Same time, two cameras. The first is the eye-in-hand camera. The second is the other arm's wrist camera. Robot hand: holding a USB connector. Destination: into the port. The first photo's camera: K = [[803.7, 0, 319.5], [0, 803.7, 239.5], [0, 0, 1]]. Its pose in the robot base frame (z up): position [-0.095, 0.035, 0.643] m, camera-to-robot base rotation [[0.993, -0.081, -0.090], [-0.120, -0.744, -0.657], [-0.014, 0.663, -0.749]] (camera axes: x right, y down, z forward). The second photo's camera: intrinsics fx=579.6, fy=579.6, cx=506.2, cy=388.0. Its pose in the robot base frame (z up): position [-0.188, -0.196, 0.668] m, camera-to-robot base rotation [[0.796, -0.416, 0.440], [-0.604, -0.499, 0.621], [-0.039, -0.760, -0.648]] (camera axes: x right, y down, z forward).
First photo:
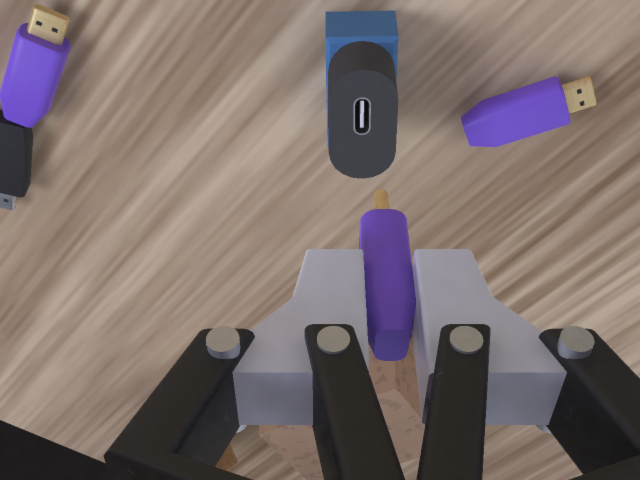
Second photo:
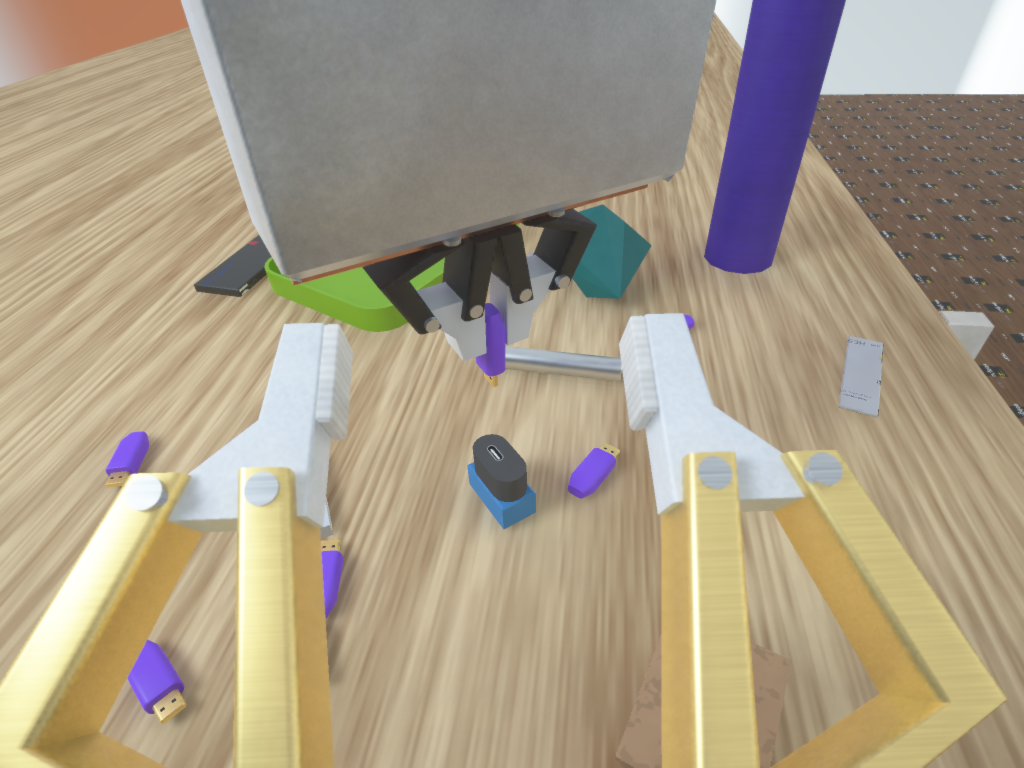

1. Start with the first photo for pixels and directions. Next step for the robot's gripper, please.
Tilt the USB connector's tail end 3° nearer to the camera, pivoting on its leading end. Move the USB connector 2.5 mm to the left and 3.2 mm further from the camera. Then slide it straight in.
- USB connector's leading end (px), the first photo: (380, 206)
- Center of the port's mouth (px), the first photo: (362, 116)
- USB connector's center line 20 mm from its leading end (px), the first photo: (386, 288)
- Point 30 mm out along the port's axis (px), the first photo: (366, 204)
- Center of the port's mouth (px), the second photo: (495, 452)
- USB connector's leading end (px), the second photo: (491, 380)
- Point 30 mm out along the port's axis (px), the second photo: (491, 397)
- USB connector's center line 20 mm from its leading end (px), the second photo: (489, 337)
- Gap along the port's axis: 34.8 mm
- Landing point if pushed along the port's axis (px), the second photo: (495, 445)
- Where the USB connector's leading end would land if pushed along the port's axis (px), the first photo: (373, 102)
